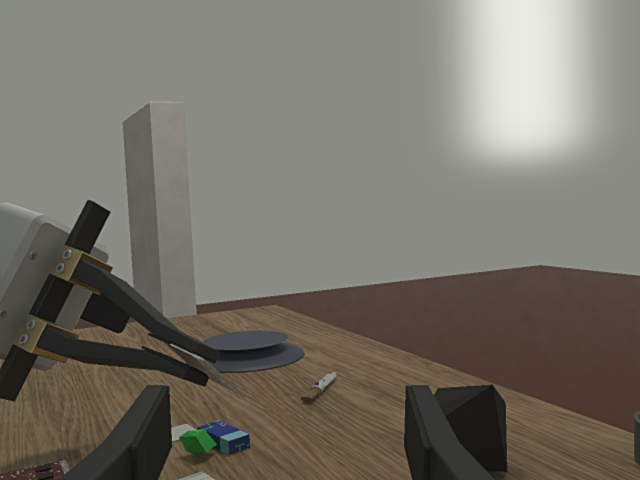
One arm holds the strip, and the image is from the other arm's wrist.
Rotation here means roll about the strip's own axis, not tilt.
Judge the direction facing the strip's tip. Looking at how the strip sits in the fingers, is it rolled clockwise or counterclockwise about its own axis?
clockwise
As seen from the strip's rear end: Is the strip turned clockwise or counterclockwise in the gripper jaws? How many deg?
counterclockwise, 16.9°
